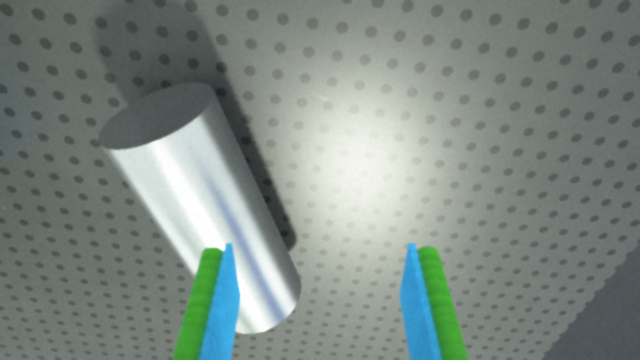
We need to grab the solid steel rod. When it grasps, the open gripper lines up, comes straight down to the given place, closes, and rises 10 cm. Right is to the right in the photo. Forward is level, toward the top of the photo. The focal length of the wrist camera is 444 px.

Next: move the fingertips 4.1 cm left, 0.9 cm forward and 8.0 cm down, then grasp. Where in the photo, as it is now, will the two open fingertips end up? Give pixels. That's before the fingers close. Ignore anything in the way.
(149, 72) and (254, 72)

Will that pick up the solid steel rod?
No

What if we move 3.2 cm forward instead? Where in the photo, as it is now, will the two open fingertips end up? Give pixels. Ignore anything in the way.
(215, 148) and (424, 148)

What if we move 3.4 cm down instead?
(255, 175) and (385, 175)
